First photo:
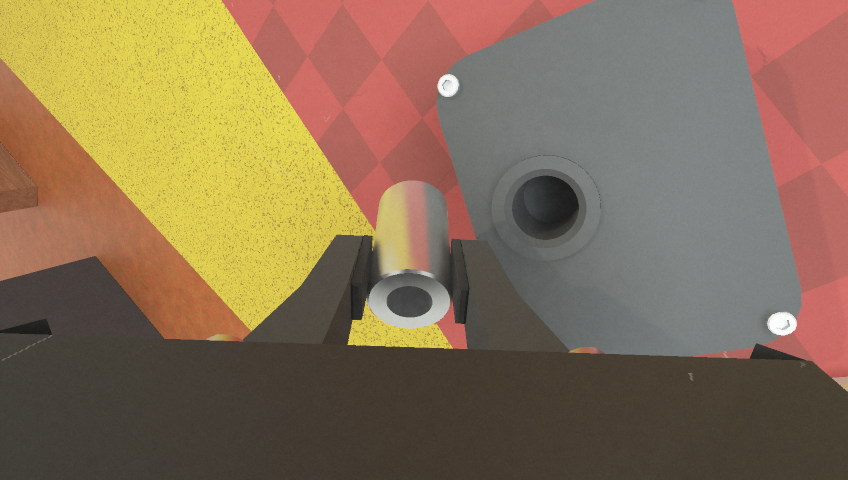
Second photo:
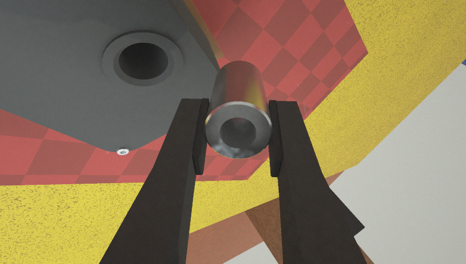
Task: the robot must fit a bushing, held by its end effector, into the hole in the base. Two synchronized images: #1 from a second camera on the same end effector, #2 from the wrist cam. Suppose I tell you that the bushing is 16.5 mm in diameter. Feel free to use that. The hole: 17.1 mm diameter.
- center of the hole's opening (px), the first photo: (544, 209)
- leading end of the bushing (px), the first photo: (413, 209)
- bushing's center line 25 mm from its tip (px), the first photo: (410, 283)
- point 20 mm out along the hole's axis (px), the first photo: (536, 222)
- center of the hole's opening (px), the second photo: (145, 65)
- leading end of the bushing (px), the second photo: (239, 84)
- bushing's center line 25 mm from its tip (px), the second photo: (238, 122)
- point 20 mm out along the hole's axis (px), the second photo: (153, 109)
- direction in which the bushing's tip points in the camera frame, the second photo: [0.03, -0.54, 0.84]
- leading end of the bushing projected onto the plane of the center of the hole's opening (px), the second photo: (223, 48)
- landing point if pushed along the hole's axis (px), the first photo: (437, 199)

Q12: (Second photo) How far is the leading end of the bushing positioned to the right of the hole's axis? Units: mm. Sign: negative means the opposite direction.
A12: +29.1

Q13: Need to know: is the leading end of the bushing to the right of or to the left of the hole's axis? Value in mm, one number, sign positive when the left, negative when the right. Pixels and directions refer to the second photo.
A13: -29.1

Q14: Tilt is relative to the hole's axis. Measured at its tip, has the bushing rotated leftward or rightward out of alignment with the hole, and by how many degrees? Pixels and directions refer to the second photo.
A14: Rightward, 16°

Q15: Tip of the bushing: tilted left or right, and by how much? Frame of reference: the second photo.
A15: Right by 16°

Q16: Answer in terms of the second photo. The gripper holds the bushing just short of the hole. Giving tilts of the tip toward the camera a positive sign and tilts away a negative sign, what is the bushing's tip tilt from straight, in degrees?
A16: -29°

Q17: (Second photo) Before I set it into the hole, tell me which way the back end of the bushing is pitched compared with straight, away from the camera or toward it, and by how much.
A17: Toward the camera by 29°

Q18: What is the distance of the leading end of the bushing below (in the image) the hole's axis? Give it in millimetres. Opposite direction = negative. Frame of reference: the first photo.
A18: -1.3

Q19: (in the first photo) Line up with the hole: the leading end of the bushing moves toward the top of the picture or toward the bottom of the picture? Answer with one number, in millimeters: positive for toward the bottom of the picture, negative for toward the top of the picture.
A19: +1.3
